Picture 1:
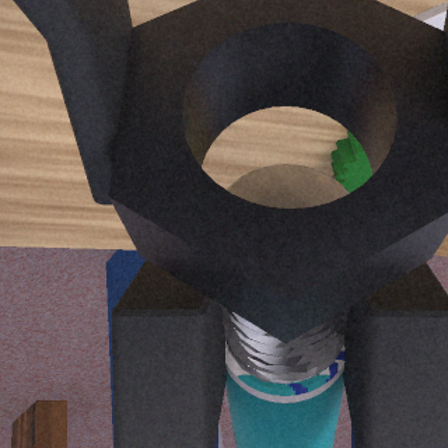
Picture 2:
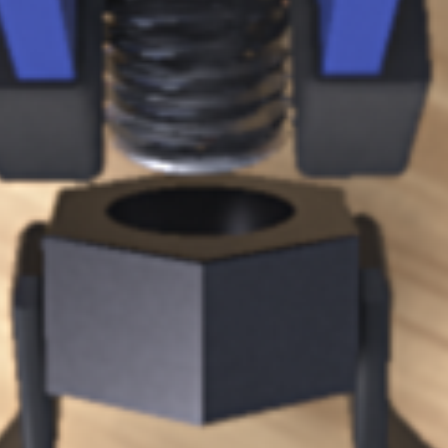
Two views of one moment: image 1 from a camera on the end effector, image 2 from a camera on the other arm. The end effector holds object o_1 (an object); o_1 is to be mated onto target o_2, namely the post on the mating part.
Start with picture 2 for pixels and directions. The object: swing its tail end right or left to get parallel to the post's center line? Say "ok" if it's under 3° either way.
ok
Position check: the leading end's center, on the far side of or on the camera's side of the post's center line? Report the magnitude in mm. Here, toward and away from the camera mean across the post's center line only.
0.1 mm to the camera's side
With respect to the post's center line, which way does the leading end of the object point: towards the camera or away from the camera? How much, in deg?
12° away
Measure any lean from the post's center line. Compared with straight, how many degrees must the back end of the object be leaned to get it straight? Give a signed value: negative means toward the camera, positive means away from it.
+12°
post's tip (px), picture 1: (286, 221)
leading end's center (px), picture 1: (286, 181)
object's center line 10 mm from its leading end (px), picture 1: (288, 130)
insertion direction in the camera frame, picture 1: [-0.01, 0.66, 0.75]
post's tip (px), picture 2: (199, 135)
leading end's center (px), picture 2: (200, 209)
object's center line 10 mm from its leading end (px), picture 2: (200, 321)
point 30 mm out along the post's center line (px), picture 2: (204, 435)
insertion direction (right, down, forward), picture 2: [-0.02, -0.92, -0.40]
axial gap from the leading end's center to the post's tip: 7.0 mm
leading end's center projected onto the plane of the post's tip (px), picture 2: (199, 135)
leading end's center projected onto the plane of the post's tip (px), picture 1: (286, 222)
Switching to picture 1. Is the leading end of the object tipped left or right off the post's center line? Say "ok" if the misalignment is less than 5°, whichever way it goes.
ok
